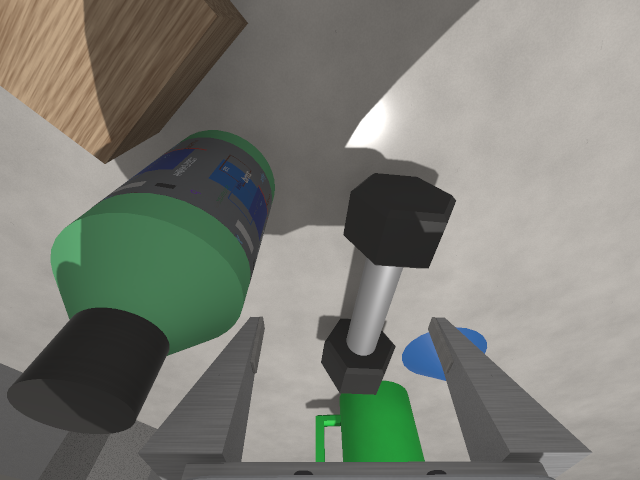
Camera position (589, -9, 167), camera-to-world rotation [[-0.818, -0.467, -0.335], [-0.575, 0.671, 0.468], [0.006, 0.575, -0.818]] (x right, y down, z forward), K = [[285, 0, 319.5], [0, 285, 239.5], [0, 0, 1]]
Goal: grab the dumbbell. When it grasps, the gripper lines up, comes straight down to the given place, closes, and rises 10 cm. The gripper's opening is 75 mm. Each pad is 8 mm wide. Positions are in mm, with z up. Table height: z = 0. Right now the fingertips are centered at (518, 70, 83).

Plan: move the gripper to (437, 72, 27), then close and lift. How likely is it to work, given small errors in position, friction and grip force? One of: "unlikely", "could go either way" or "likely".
unlikely

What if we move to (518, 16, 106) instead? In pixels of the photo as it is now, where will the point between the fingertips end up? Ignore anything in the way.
(465, 288)

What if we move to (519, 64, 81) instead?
(353, 311)
